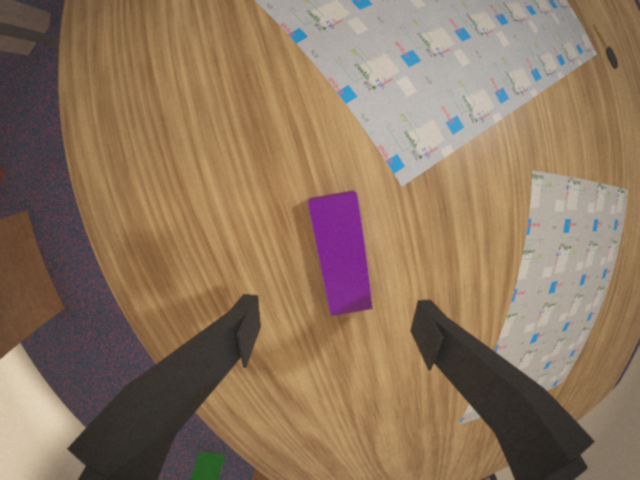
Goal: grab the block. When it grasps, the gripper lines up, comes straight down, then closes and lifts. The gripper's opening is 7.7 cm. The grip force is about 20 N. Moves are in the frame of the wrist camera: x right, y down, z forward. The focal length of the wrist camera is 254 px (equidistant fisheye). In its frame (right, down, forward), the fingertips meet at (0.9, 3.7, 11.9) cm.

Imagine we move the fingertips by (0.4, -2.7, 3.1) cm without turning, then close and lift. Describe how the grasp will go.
It's held firmly, and lifts cleanly.

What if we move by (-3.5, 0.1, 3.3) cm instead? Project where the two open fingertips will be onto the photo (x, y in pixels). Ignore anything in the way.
(219, 296) and (339, 304)

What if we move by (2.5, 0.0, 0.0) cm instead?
(310, 312) and (455, 311)

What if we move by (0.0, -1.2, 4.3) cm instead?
(274, 276) and (391, 280)

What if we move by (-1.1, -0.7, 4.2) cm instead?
(257, 282) and (375, 287)

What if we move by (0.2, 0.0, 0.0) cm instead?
(264, 311) and (417, 315)

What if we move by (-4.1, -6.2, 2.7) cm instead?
(206, 196) and (330, 199)

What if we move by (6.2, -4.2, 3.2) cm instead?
(374, 228) and (479, 234)

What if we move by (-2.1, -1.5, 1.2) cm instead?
(226, 277) and (369, 284)
